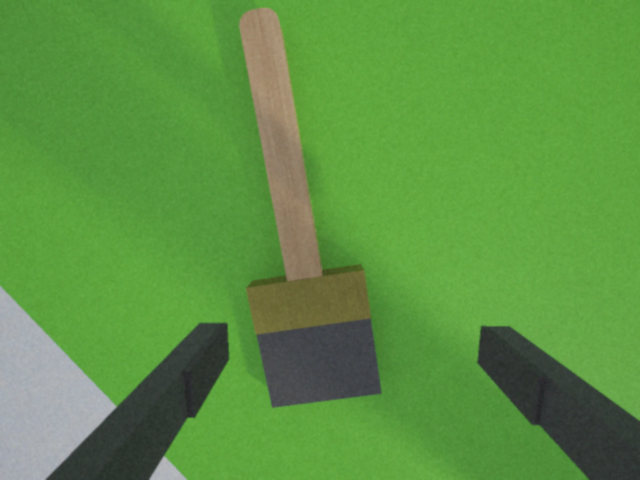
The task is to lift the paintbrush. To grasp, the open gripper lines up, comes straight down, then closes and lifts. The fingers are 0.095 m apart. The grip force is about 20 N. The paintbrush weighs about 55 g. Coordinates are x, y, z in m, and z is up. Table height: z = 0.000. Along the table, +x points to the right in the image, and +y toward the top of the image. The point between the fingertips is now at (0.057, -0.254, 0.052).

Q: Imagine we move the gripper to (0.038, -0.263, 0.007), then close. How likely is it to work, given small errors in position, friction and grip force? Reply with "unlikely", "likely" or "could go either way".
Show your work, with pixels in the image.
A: Open fingertips: (223, 314) and (398, 316)
Their height above the table: 0.007 m
Way in: clear.
The fingers overlap it by 0.006 m from their tips.
Width at the pads: 0.063 m
Once gripped, the pads press on it about 10° from head-on.
Weight: about 55 g
Center of mass: (305, 274), 0.024 m horizontally from the middle of where it's gripped
The pads can hold that.
Answer: likely

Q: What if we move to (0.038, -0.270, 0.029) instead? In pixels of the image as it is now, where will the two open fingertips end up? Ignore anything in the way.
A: (208, 347) and (410, 350)

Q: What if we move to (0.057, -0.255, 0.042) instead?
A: (237, 330) and (465, 333)

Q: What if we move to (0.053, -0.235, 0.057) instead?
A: (211, 297) and (481, 300)

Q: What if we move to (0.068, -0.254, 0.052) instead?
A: (258, 341) and (508, 344)

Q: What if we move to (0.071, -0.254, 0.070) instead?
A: (254, 370) and (555, 375)

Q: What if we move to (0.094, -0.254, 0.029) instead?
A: (327, 317) and (537, 319)

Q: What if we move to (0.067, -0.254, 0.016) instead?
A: (272, 304) and (460, 307)
